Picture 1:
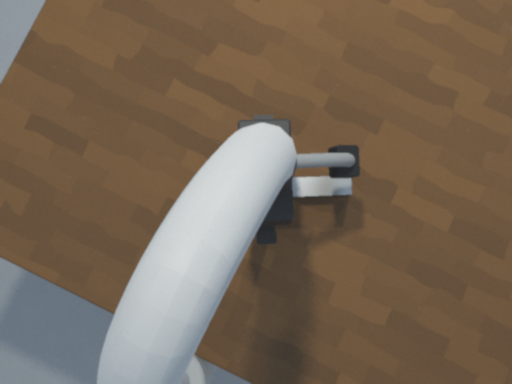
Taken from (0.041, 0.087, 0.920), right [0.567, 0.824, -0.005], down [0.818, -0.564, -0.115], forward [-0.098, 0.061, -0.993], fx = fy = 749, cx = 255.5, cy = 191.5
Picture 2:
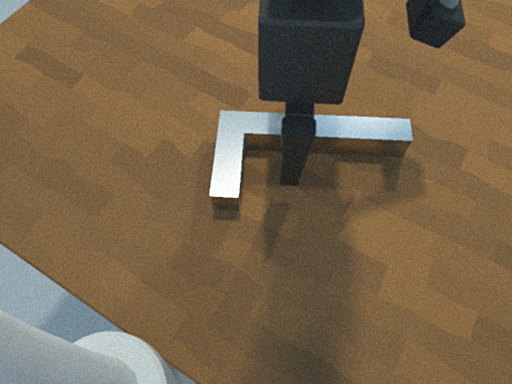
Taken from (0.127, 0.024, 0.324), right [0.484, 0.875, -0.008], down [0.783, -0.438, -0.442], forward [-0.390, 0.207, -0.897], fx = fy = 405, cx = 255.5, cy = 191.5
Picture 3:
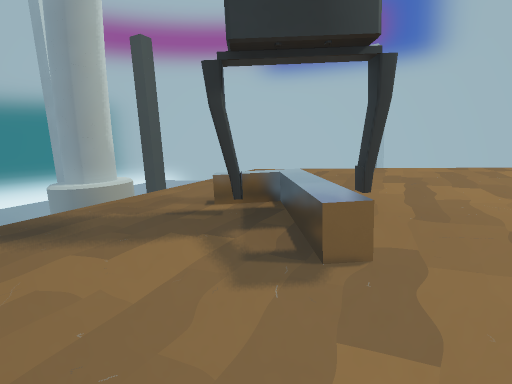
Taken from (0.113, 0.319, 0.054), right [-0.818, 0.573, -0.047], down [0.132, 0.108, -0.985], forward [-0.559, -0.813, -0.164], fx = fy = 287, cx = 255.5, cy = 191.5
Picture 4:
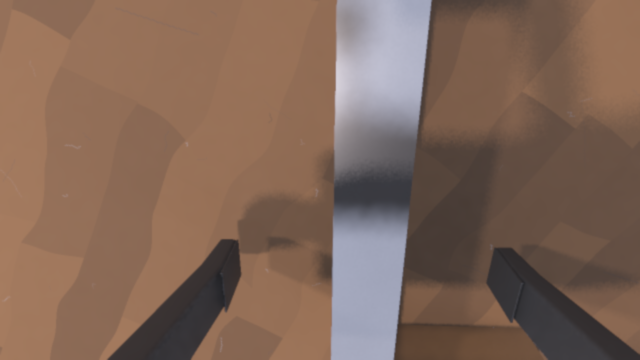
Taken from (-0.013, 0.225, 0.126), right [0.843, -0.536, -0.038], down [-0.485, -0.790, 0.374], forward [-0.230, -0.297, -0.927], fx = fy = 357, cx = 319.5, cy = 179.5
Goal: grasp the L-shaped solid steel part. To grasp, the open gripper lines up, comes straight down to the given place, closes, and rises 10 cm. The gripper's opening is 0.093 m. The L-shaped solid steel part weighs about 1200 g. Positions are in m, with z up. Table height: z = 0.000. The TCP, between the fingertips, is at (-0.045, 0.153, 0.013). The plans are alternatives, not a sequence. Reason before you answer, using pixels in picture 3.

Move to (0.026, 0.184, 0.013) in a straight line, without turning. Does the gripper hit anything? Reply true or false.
Path of the gripper's tip: (301, 194) to (249, 217)
Height above the table: 0.013 m to 0.013 m
After 0.064 m, a finger hits the L-shaped solid steel part at (340, 186).
Answer: true

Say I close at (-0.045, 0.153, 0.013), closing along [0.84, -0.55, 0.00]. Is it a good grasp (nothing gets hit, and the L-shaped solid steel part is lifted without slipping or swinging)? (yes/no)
Open fingertips: (242, 197) and (358, 191)
Their height above the table: 0.013 m
Way in: clear.
The fingers overlap it by 0.015 m from their tips.
Width at the pads: 0.022 m
Once gripped, the pads press on it head-on.
Weight: about 1200 g
Center of mass: (286, 194), 0.012 m horizontally from the middle of where it's gripped
The pads can hold that.
Answer: yes

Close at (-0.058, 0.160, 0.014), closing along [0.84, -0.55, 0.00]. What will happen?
Open fingertips: (261, 195) and (376, 189)
Their height above the table: 0.014 m
Way in: clear.
The fingers overlap it by 0.014 m from their tips.
Width at the pads: 0.022 m
Once gripped, the pads press on it head-on.
Weight: about 1200 g
Center of mass: (286, 194), 0.011 m horizontally from the middle of where it's gripped
The pads can hold that.
Answer: It's held firmly, and lifts cleanly.
